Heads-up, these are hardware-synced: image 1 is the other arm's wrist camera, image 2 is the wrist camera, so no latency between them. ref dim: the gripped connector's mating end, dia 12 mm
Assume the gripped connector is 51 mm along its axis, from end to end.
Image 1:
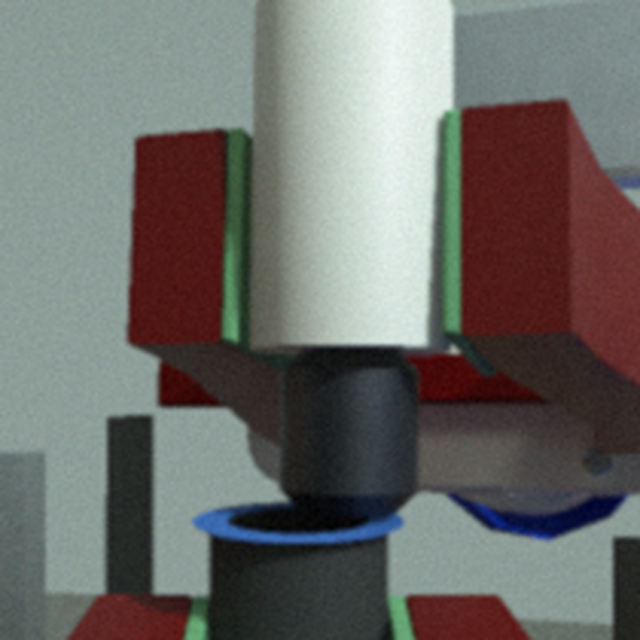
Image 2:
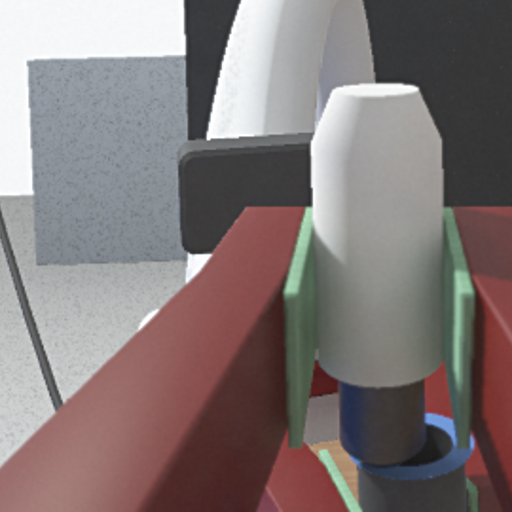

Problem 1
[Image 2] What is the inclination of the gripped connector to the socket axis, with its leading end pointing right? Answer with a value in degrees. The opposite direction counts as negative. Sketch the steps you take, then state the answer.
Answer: Leading end at (383, 448)
50 mm back along its center line: (375, 94)
If it were straight, that would be at (368, 91)
The difference has a component of 7.2 px right
At about 7.28 px/mm, that's 7.2 / 7.28 = 1.0 mm
Its tail end leans asin(1.0 / 50) = 1° that way, so its leading end points left
Answer: -1

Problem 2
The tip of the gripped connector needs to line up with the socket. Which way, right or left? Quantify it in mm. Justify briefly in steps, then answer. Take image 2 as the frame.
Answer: Leading end at (383, 448), socket at (410, 443)
Gap along the axis ≈ 0.5 mm
Pushed straight in, it lands at (383, 452)
Its miss has a component of 27.4 px left
Scale that way ≈ 7.07 px/mm
Offset = 27.4 / 7.07 = 3.9 mm
Answer: Right, 3.9 mm

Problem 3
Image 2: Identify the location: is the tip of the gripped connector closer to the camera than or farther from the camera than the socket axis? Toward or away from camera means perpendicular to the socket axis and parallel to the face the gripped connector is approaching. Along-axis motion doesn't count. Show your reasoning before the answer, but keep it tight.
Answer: Image 2: leading end at (383, 448), socket at (410, 443)
Image 1: leading end at (348, 512), socket at (298, 520)
Let g be the gap along the axis, d the offset away from image 2's camera, and s the offset to the right in image 2
s ≈ -3.9 mm
In image 2 it looks -0.6 mm out along the axis: 0.89 g + 0.46 d + 0.01 s = -0.6
In image 1 it looks 0.7 mm out along the axis: 0.98 g - 0.18 d + 0.06 s = 0.7
Solving: g = 0.5 mm, d = -2.3 mm
Answer: Closer

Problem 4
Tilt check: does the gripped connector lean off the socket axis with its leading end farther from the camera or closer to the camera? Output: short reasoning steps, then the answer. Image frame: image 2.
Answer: If it were straight, the gripped connector would be seen about 62° from end-on
It's seen about 56° from end-on
Its tail end leans 62 - 56 = 6° closer to the camera, so its leading end points farther from the camera
Answer: Farther

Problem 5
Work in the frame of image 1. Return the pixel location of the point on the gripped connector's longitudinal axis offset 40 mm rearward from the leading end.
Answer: (352, 55)

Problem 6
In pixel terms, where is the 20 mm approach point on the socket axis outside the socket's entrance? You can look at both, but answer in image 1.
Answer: (298, 286)

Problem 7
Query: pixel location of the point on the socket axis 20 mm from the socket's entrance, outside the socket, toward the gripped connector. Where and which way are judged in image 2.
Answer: (404, 302)

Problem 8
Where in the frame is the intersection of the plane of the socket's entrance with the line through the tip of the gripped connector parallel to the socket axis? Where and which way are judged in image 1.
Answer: (348, 518)

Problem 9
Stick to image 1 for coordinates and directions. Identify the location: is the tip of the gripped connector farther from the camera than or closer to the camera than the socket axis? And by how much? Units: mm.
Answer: Farther, 1.1 mm
